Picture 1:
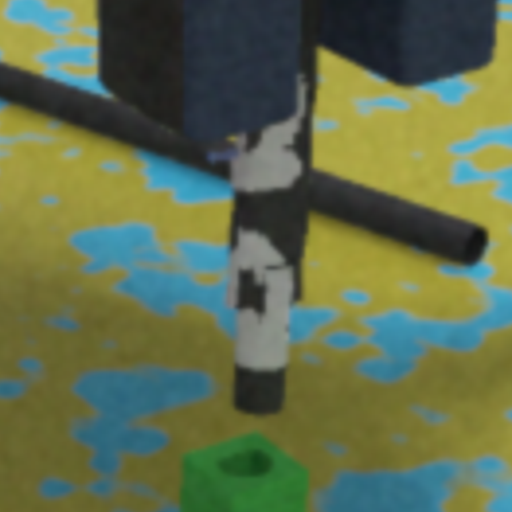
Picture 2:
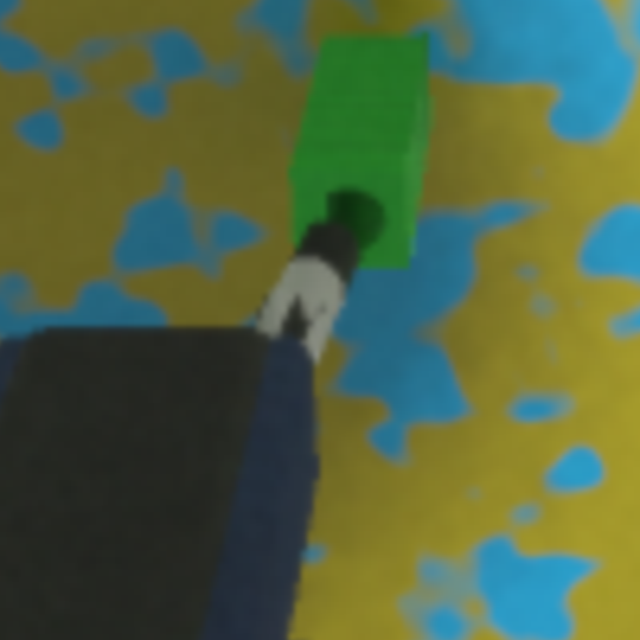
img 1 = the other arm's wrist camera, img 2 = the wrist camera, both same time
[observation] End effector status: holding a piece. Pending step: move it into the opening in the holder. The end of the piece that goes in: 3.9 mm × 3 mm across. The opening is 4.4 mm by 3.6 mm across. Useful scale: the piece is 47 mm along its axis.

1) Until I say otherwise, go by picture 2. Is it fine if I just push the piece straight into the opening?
No. Swing the piece's back end 9° right and 5° away from the camera, pivoting on its tip. Shift the piece 0.8 mm right and 1.2 mm away from the camera. Then slide it straight in.
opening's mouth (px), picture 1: (244, 462)
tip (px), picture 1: (257, 407)
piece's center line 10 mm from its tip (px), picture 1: (265, 277)
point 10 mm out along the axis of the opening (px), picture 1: (249, 344)
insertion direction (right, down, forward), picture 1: [0.01, 0.84, 0.54]
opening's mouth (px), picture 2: (349, 219)
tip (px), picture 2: (328, 250)
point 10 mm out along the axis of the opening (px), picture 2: (322, 351)
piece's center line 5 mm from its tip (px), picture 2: (302, 306)
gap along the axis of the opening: 4.1 mm
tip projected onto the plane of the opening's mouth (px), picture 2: (339, 199)
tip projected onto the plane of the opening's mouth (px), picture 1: (255, 454)
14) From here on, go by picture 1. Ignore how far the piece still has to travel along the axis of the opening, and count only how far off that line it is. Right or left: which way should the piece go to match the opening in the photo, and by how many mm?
Left, 0.8 mm
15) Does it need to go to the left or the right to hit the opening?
left
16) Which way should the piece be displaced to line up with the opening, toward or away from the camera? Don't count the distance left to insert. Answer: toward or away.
toward
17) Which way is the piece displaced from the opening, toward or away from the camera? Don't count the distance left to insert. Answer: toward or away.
away
